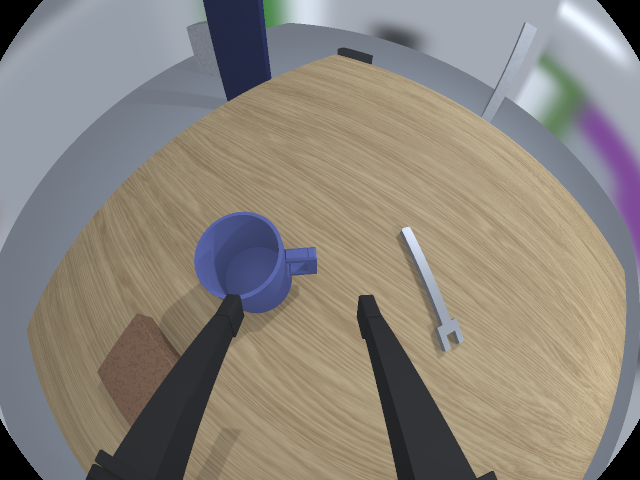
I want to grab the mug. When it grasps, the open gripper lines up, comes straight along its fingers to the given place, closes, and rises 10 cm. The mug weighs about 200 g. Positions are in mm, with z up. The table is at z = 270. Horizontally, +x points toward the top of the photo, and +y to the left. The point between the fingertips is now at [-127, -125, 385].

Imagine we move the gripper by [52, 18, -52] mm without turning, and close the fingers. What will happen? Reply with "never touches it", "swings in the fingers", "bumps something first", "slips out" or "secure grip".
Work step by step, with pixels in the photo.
Open fingertips: [247, 257] and [323, 257]
Their height above the table: 64 mm
Way in: clear.
The fingers overlap it by 24 mm from their tips.
Width at the pads: 8 mm
Once gripped, the pads press on it about 10° from head-on.
Weight: about 200 g
Center of mass: [255, 268]
The pads can hold that.
Answer: secure grip

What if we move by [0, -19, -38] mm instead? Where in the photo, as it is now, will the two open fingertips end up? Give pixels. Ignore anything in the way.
[283, 315] and [373, 314]

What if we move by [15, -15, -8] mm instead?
[270, 286] and [376, 285]

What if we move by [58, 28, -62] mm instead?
[241, 254] and [312, 254]

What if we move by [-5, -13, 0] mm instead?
[262, 316] and [379, 314]

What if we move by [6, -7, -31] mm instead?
[265, 305] and [359, 305]

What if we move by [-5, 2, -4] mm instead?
[241, 314] and [353, 315]

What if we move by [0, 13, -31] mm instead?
[238, 311] and [332, 313]

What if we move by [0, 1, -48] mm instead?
[259, 315] and [345, 316]
